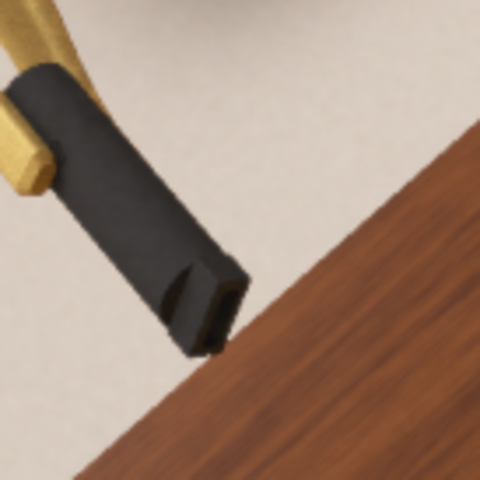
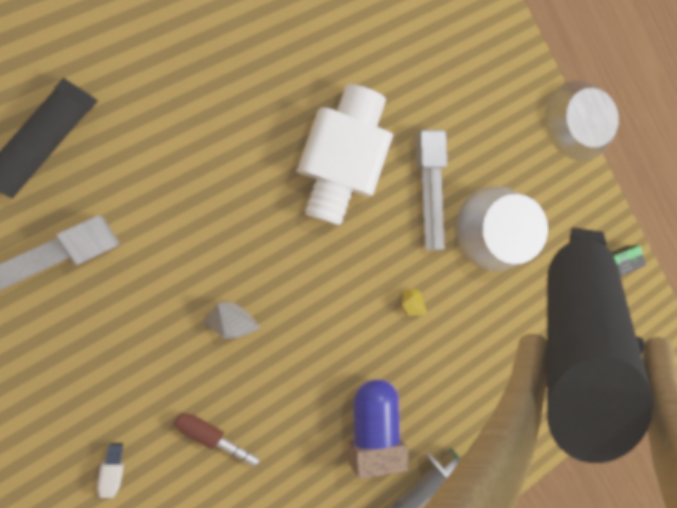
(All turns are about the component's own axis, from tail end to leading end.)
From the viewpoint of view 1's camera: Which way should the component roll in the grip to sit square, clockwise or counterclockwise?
Clockwise
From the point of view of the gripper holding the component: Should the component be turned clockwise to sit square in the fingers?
No
